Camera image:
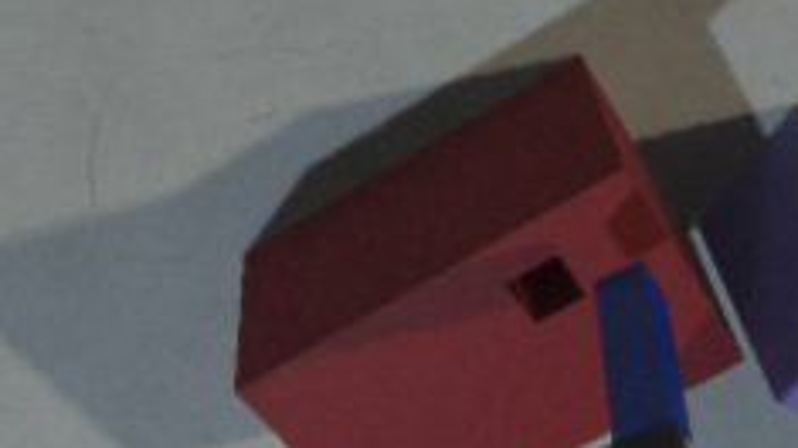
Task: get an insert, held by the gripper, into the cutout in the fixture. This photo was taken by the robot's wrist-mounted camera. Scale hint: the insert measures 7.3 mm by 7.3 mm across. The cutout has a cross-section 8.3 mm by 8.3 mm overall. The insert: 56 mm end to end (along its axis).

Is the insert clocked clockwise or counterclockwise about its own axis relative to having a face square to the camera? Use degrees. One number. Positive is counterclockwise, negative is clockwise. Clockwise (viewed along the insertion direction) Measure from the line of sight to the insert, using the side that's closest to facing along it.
+20.1
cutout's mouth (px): (546, 290)
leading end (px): (630, 289)
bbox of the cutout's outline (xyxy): [505, 255, 586, 324]
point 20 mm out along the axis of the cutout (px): (568, 376)
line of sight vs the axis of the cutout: 34.5°
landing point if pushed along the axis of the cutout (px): (617, 254)
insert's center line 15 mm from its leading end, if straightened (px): (653, 355)
